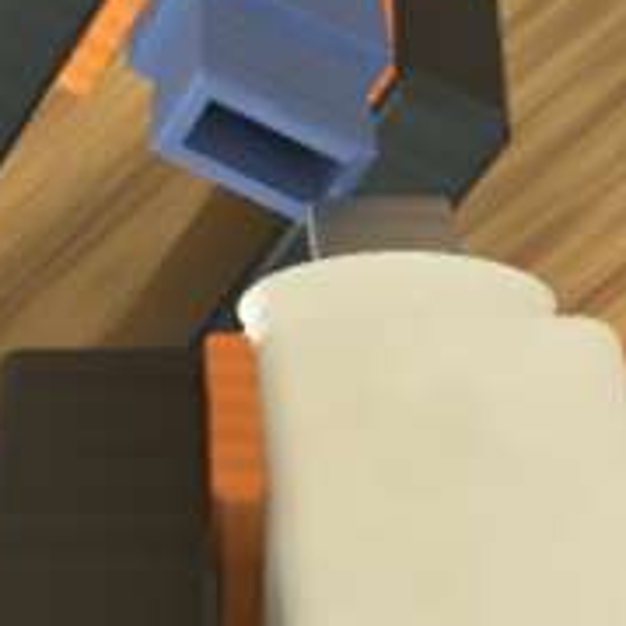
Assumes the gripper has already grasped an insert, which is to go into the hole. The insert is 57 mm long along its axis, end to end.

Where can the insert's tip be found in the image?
[378, 214]
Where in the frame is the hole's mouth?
[264, 155]
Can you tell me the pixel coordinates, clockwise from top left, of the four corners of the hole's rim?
[209, 97], [347, 165], [316, 211], [180, 145]
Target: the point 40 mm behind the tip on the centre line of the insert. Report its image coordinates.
[455, 590]
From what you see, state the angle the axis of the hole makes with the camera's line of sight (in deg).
29°
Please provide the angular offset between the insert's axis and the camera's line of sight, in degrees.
28°
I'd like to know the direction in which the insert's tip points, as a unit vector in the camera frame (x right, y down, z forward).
[0.02, -0.42, 0.91]
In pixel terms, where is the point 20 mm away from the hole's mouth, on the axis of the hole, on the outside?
[272, 323]
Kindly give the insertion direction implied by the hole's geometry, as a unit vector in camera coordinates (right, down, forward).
[0.04, -0.47, 0.88]
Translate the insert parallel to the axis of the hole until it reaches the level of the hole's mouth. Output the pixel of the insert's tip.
[376, 205]
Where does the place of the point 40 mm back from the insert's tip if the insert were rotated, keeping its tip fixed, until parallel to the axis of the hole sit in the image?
[434, 623]
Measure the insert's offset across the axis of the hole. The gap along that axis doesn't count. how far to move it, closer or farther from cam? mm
closer, 4.6 mm
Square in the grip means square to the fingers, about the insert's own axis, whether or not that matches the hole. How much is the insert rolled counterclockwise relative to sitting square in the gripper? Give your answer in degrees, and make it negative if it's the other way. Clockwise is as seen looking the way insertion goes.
0
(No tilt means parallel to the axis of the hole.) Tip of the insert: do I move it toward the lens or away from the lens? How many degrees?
Toward the lens, 3°
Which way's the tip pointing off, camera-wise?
Away from the camera.
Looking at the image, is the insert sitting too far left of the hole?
No
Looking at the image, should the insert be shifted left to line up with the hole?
Yes
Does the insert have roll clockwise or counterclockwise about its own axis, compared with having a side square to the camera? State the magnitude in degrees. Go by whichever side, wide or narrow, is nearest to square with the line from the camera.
clockwise, 12°
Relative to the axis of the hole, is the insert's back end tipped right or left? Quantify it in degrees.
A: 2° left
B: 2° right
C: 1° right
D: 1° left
B
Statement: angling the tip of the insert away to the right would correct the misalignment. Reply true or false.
true
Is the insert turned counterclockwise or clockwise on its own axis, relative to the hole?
counterclockwise
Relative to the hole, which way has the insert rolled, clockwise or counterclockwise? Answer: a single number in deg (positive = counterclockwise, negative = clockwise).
29
